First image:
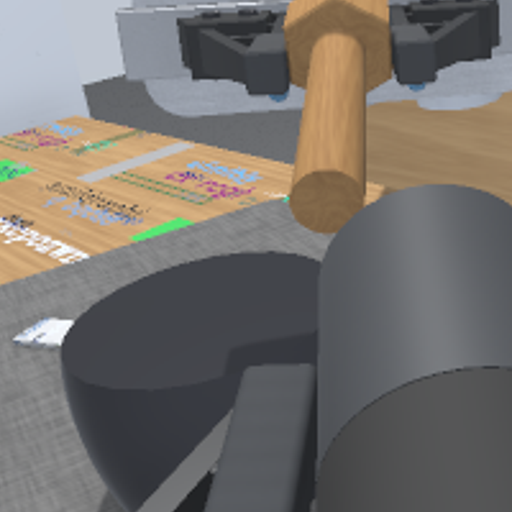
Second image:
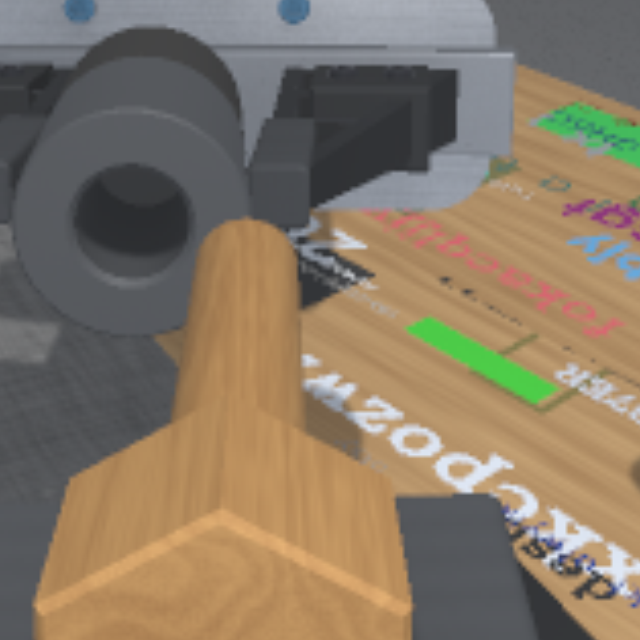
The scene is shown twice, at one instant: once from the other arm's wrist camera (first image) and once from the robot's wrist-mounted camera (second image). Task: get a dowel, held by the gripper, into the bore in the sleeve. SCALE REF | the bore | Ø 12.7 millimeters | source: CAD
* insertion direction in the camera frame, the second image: [-0.01, -0.27, 0.96]
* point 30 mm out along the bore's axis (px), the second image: [112, 329]

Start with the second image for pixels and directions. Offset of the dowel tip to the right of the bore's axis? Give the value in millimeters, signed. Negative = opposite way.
12
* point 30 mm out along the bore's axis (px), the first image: [411, 157]
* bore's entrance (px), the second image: [131, 226]
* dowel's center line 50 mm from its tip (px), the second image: [232, 536]

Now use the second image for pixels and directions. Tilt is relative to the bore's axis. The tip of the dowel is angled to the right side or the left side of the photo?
It is angled to the right side.

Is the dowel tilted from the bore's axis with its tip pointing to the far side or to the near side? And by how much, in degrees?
0°

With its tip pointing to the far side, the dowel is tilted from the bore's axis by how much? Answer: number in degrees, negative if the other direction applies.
0

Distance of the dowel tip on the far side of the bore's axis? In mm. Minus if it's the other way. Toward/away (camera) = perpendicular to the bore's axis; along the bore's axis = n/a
-2

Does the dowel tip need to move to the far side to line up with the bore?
yes
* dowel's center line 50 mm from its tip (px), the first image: [338, 58]
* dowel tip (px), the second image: [246, 267]
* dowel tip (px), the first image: [327, 202]
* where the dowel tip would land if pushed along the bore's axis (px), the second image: [242, 214]
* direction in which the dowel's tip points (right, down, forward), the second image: [0.03, -0.27, 0.96]
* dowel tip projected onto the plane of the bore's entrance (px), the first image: [327, 282]
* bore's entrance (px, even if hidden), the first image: [433, 279]
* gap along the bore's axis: 18 mm
